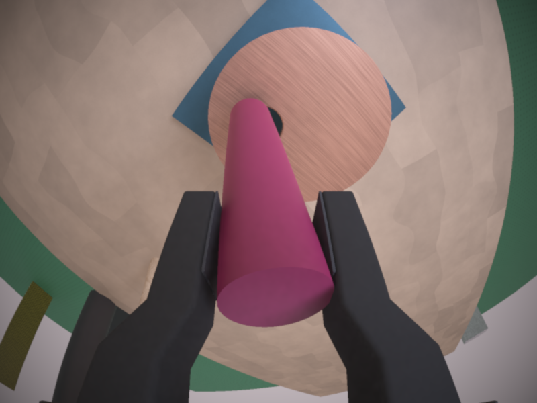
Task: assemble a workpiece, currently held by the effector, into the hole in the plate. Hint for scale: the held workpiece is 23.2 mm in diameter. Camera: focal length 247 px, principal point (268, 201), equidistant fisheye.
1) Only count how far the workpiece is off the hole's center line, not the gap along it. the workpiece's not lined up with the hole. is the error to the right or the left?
to the left
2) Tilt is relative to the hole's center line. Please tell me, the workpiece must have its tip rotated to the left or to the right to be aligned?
To the right.
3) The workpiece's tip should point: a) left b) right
b
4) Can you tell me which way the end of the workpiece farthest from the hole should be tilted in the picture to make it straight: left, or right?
Left
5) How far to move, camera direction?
11 mm away from the camera.
